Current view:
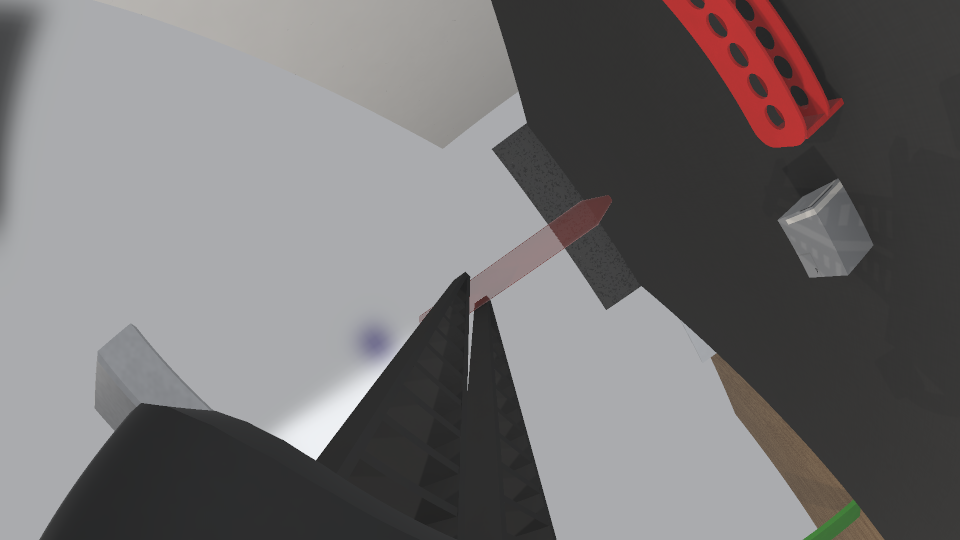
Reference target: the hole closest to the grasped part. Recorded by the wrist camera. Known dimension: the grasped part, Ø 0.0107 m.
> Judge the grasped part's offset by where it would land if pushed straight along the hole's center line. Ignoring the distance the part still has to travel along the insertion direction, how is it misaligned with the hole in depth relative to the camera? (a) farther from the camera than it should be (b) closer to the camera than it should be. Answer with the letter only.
b
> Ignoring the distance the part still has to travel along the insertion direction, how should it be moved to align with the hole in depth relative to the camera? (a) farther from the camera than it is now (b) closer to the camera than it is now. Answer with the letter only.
a
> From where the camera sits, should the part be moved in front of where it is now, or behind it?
behind
